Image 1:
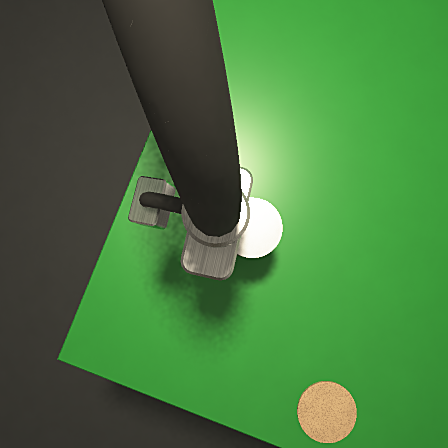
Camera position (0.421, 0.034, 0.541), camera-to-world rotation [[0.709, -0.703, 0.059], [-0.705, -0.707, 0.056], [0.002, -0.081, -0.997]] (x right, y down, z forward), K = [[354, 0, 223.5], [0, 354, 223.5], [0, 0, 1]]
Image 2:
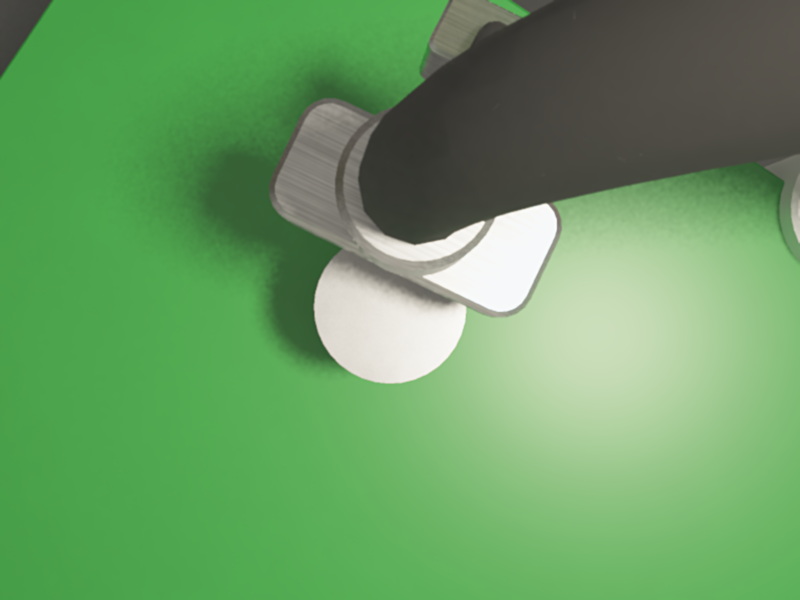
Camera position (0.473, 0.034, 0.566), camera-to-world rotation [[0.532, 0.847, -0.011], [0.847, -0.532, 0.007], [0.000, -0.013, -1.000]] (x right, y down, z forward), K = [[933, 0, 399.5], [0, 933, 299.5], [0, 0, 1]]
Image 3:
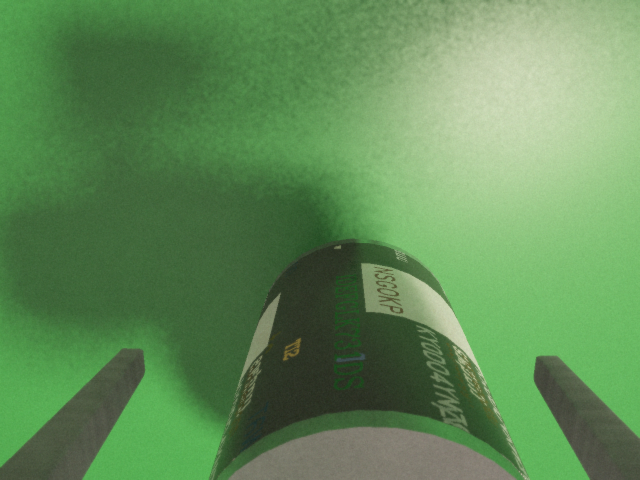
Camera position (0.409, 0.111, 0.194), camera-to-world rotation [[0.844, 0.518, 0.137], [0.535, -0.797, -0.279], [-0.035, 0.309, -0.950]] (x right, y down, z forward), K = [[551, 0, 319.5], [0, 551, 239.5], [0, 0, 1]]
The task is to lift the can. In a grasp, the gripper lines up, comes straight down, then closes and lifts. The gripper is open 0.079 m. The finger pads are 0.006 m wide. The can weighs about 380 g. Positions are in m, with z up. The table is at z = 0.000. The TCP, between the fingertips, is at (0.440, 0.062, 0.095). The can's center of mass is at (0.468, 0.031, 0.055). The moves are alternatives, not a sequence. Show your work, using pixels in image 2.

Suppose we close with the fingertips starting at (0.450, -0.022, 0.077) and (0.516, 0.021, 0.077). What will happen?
Open fingertips: (286, 330) and (422, 395)
Their height above the table: 0.077 m
Way in: clear.
The fingers overlap it by 0.033 m from their tips.
They meet a corner or a slope.
That's too steep for friction to hold.
Answer: It slips out as the fingers close.

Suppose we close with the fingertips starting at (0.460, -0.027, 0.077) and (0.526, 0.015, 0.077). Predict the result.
Open fingertips: (288, 352) and (424, 417)
Their height above the table: 0.077 m
Way in: clear.
Between the pads: nothing. They close 0.004 m to the side of it.
Answer: The fingers miss it, and close on air.

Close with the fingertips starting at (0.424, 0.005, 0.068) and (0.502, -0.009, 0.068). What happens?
Open fingertips: (305, 263) and (360, 401)
Their height above the table: 0.068 m
Way in: clear.
The fingers overlap it by 0.042 m from their tips.
They meet a corner or a slope.
That's too steep for friction to hold.
Answer: It slips out as the fingers close.
